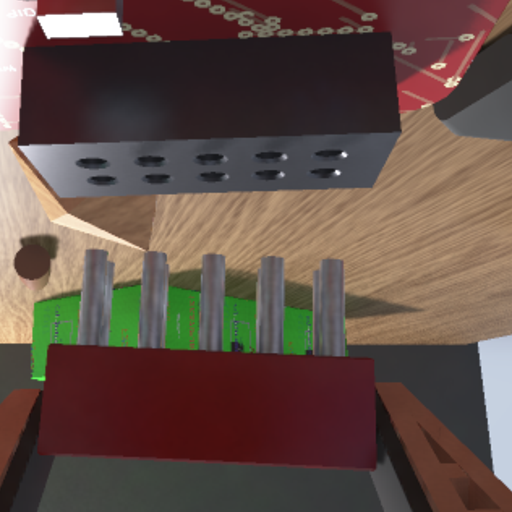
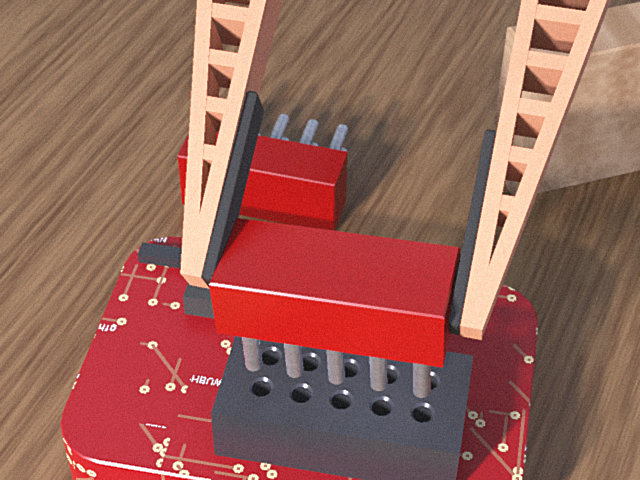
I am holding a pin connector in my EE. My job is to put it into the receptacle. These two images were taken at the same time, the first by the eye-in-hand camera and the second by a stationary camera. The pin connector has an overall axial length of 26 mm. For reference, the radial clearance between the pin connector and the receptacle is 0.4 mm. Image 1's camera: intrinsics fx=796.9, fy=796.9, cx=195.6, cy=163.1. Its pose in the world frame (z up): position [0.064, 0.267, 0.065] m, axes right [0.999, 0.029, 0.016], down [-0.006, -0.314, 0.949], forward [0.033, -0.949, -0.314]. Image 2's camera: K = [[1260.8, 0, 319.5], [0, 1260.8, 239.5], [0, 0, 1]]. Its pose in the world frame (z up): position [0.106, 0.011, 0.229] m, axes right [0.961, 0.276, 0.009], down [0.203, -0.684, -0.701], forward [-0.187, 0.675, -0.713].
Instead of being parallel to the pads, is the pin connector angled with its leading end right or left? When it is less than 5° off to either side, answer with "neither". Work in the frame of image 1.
neither
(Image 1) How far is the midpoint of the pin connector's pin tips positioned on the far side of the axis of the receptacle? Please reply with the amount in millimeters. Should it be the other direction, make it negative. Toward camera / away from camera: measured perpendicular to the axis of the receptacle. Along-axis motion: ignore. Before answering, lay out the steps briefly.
Image 1: leading end at (213, 261), receptacle at (211, 168)
Image 2: leading end at (341, 361), receptacle at (344, 383)
Let g be the gap along the axis, d the offset away from image 1's camera, and s the offset to the right in image 1
s ≈ 0.0 mm
In image 1 it looks 13.1 mm out along the axis: 0.95 g + 0.31 d = 13.1
In image 2 it looks 4.1 mm out along the axis: 0.62 g - 0.77 d - 0.14 s = 4.1
Solving: g = 12.3 mm, d = 4.6 mm
Final answer: 4.6
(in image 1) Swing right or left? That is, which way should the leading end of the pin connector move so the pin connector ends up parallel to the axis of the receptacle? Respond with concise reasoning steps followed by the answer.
Leading end at (213, 261)
20 mm back along its center line: (207, 410)
If it were straight, that would be at (217, 410)
The difference has a component of 9.2 px left
At about 7.52 px/mm, that's 9.2 / 7.52 = 1.2 mm
Its rear end leans asin(1.2 / 20) = 3° that way, so its leading end points right
Final answer: left
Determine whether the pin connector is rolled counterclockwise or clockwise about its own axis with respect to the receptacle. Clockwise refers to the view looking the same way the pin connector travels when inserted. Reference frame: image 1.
clockwise
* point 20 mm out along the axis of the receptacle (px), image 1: (214, 312)
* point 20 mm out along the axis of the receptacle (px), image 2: (347, 317)
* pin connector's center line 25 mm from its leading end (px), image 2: (335, 269)
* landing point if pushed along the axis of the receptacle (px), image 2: (340, 401)
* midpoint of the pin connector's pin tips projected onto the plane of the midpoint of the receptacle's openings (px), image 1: (211, 178)
